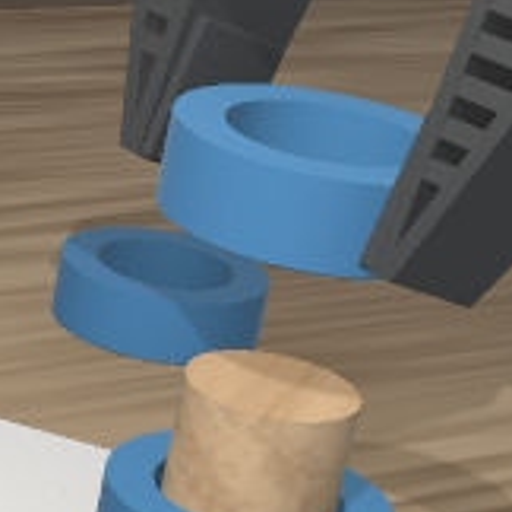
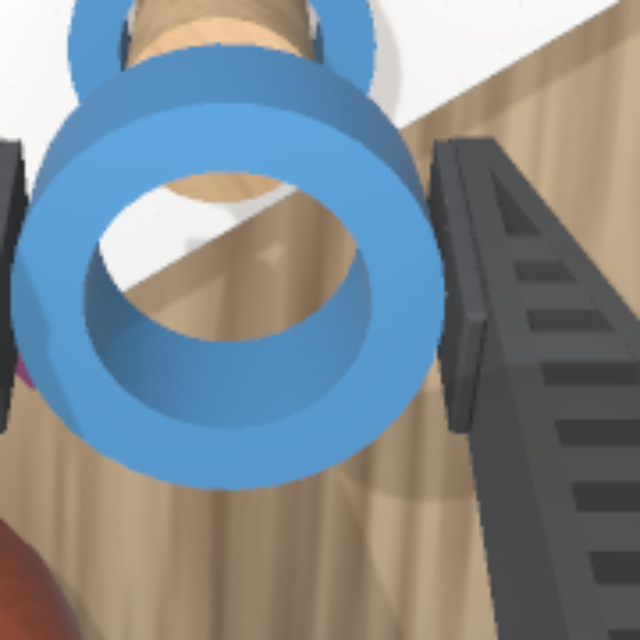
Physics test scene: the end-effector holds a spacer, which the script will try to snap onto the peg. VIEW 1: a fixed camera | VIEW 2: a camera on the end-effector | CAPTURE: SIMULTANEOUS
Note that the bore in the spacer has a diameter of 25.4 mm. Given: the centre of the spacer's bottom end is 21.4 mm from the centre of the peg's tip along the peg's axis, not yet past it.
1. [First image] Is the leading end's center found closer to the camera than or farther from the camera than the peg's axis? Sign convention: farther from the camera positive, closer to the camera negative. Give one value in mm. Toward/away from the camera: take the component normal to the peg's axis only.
+0.9
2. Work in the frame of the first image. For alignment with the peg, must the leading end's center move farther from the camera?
no
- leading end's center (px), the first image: (306, 223)
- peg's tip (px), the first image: (272, 385)
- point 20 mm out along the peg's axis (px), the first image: (305, 236)
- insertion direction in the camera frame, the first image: [-0.12, 0.88, 0.45]
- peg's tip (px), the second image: (221, 112)
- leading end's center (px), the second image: (228, 225)
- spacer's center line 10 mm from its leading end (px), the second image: (227, 290)
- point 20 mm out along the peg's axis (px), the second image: (219, 212)
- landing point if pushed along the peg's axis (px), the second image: (228, 116)
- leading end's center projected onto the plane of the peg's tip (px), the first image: (271, 382)
